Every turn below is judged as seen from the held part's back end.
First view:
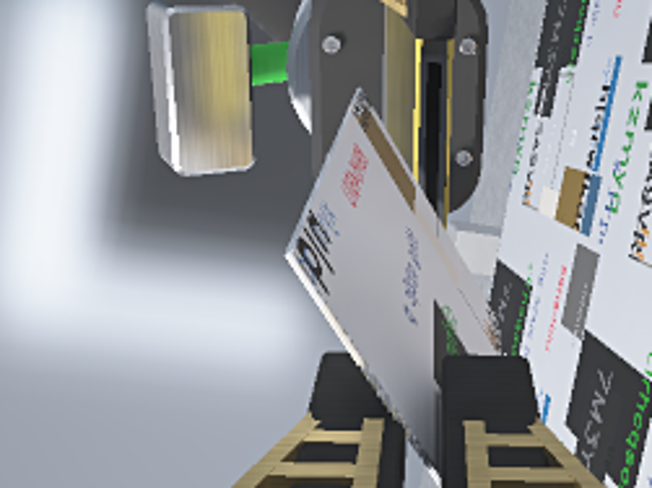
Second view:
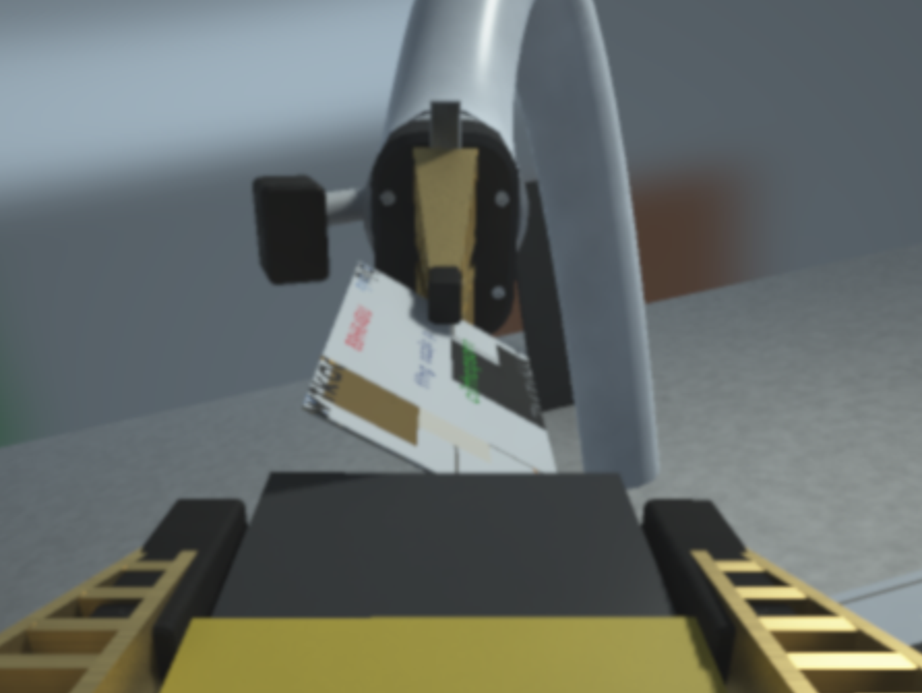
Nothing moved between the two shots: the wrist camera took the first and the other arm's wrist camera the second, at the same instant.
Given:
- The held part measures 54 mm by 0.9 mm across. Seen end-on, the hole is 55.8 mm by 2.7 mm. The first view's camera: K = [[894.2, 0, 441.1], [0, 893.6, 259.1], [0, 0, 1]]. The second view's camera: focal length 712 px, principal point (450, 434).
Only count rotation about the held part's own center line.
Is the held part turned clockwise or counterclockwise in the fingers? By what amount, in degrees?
31° counterclockwise
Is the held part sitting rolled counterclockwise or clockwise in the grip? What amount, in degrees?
31° counterclockwise
